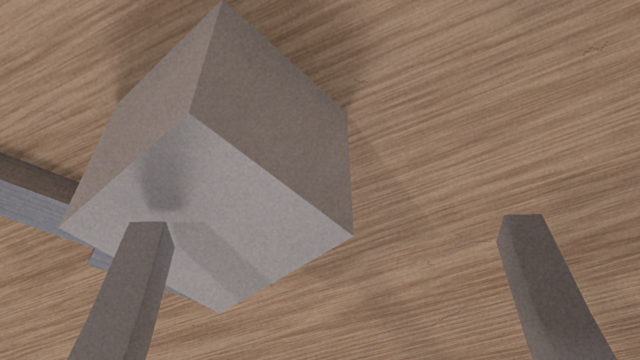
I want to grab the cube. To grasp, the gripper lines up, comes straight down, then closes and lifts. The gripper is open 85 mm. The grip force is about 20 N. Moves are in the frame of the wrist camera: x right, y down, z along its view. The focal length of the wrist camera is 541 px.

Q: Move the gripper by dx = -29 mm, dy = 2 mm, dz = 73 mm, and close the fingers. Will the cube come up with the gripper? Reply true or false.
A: false
